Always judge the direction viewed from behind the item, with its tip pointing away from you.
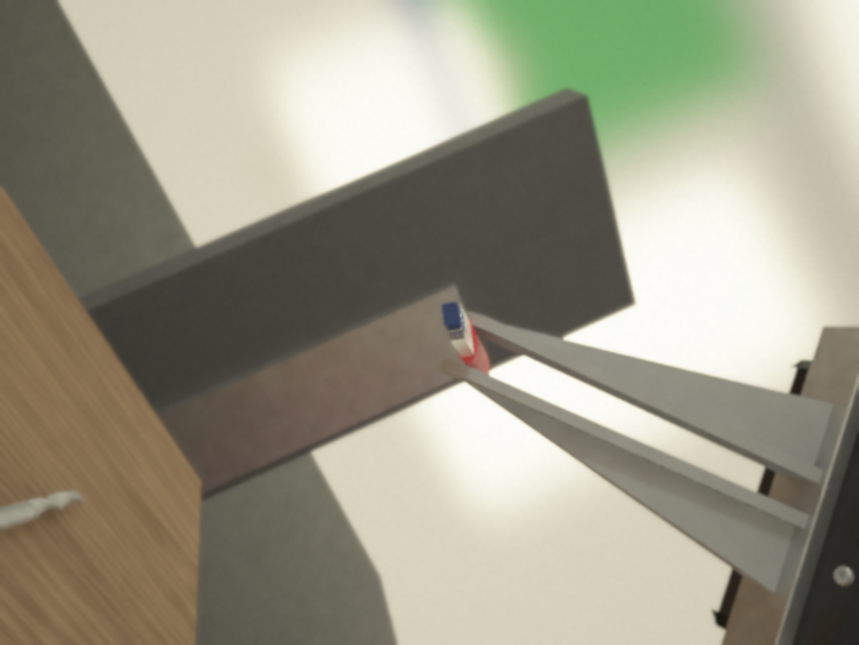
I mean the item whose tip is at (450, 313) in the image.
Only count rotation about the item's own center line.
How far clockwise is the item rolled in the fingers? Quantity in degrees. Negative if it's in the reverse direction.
28

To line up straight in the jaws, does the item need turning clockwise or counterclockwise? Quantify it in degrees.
Counterclockwise, 28 degrees
